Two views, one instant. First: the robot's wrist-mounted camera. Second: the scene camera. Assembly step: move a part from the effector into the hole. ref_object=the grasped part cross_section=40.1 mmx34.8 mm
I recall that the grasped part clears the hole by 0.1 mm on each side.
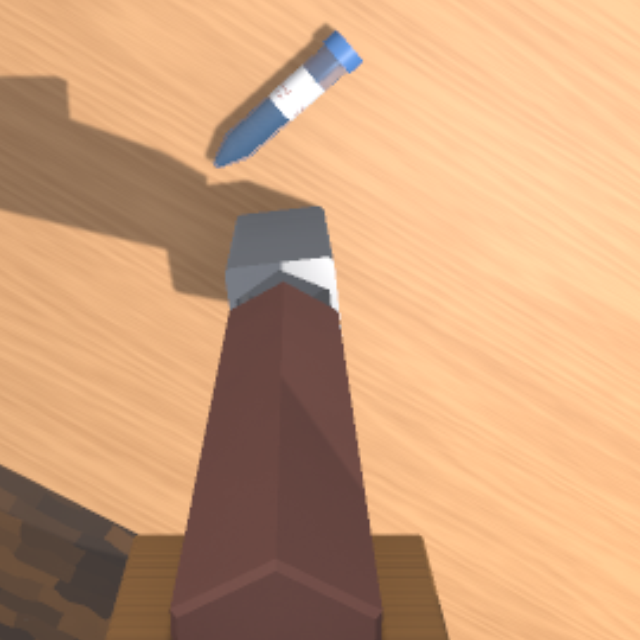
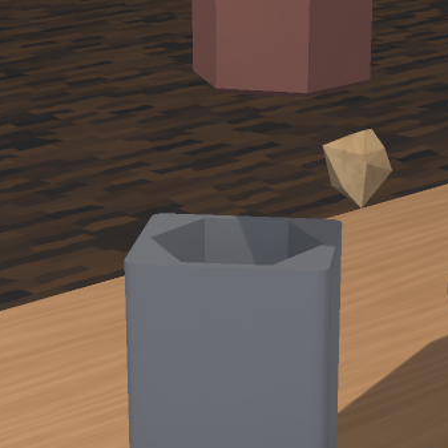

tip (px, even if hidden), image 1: (283, 338)
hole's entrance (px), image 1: (285, 320)
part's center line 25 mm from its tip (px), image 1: (282, 373)
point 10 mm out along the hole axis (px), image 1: (285, 331)
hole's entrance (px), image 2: (236, 240)
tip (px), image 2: (280, 80)
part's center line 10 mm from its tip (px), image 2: (280, 34)
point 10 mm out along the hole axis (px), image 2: (236, 198)
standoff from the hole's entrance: 37.3 mm
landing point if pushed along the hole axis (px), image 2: (278, 242)
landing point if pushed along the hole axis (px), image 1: (283, 295)
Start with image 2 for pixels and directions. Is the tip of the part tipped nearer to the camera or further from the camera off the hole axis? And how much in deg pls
0°
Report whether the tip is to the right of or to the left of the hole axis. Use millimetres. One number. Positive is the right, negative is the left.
9.7
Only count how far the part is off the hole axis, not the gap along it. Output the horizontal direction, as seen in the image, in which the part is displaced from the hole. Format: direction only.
right
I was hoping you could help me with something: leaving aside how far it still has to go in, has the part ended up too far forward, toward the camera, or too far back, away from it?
forward
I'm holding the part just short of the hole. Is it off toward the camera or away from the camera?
It's off toward the camera.
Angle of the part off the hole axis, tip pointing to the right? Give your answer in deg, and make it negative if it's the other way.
0
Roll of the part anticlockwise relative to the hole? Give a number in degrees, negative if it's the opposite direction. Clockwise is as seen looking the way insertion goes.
-7
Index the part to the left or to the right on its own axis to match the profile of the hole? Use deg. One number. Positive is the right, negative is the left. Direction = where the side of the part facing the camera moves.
7
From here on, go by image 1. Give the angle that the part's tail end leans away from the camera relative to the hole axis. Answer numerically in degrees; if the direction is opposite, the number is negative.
0
